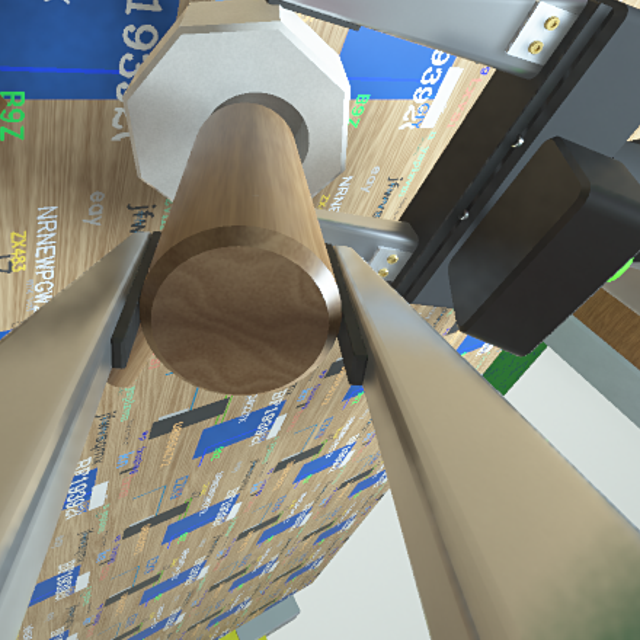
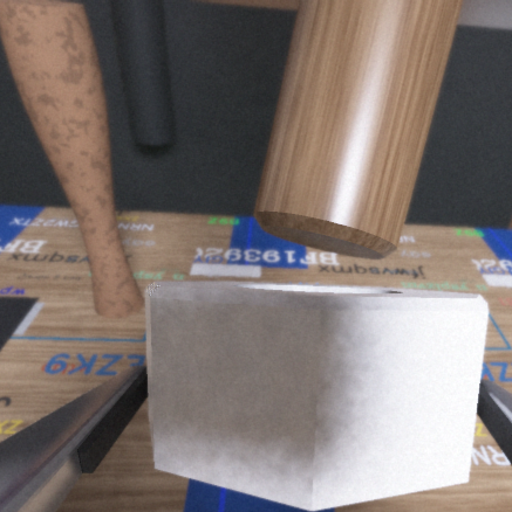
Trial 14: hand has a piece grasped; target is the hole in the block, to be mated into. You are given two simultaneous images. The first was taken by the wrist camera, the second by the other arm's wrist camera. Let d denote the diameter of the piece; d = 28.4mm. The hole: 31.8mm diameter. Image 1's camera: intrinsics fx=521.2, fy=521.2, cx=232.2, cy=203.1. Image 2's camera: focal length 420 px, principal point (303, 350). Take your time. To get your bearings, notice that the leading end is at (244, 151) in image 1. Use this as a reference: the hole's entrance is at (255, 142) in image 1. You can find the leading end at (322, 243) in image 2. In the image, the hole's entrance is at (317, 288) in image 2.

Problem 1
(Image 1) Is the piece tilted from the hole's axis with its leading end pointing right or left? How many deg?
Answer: left, 0.8°
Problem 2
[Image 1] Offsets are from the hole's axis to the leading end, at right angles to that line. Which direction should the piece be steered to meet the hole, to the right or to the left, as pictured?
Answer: It should be steered to the right.
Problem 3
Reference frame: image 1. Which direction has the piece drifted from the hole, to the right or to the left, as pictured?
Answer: It has drifted to the left.
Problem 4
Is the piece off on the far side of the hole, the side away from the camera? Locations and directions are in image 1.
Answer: No
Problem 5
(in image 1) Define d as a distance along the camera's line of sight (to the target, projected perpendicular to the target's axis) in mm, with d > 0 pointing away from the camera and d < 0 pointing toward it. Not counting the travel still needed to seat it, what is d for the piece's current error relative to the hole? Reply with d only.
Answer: -2
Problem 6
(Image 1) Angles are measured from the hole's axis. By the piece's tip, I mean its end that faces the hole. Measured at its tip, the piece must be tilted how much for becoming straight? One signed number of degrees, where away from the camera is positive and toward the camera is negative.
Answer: -11.4°
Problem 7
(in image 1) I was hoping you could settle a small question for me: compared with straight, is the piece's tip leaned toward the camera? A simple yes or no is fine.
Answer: No
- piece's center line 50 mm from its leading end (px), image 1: (242, 226)
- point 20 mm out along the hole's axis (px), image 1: (254, 177)
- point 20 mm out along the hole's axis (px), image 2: (322, 178)
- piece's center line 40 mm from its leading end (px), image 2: (375, 26)
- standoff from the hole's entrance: 9 mm
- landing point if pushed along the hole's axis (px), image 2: (320, 288)
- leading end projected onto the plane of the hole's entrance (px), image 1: (245, 137)
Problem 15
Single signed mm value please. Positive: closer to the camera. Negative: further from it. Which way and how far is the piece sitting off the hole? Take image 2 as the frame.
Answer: -3
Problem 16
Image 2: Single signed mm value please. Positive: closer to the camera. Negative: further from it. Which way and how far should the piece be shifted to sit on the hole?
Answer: 3
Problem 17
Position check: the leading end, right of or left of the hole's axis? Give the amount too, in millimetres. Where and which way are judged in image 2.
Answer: right, 1 mm
